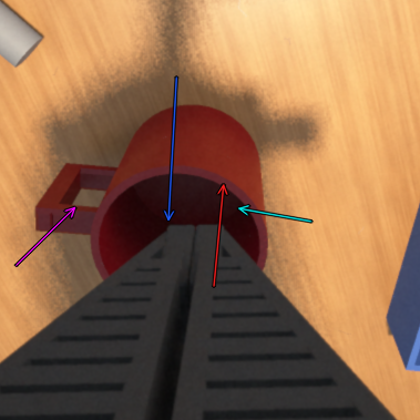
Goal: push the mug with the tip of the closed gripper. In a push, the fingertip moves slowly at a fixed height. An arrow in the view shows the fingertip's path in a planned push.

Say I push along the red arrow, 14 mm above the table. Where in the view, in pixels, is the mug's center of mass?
(176, 196)

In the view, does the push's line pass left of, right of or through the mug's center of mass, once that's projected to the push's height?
Right of it

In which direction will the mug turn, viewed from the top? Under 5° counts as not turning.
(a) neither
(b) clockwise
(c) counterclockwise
c
